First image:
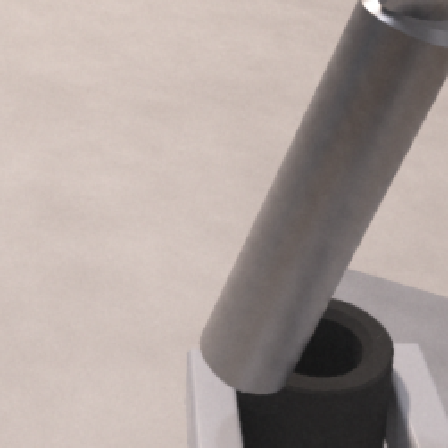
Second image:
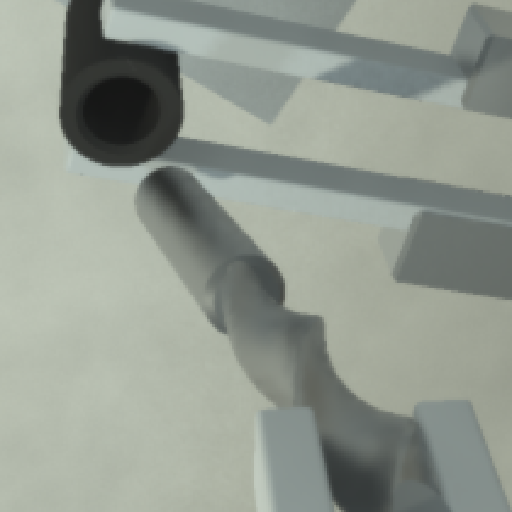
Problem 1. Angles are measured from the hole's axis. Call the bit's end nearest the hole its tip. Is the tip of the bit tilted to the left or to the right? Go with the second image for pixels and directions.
The tip is tilted to the left.

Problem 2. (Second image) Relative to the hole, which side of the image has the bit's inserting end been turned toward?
Left

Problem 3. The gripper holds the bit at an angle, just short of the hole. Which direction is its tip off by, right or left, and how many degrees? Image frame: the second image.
Left, 11 degrees

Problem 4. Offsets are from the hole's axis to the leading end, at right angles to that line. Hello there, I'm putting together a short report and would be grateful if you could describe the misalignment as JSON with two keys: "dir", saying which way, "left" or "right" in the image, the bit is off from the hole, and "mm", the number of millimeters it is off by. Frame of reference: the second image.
{"dir": "right", "mm": 7}

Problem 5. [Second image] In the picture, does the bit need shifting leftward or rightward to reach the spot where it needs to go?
It needs shifting leftward.

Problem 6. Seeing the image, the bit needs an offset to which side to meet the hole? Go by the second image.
The left

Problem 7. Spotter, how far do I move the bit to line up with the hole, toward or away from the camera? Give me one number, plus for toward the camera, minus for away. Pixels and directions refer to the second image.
+15 mm

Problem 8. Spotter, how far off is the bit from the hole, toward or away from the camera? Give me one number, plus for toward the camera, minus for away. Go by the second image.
-15 mm

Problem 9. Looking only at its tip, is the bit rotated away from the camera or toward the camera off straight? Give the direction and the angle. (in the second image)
Away from the camera, 16°

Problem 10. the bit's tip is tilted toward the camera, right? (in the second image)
no

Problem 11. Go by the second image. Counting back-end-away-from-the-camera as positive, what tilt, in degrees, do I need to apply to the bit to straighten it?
16 degrees
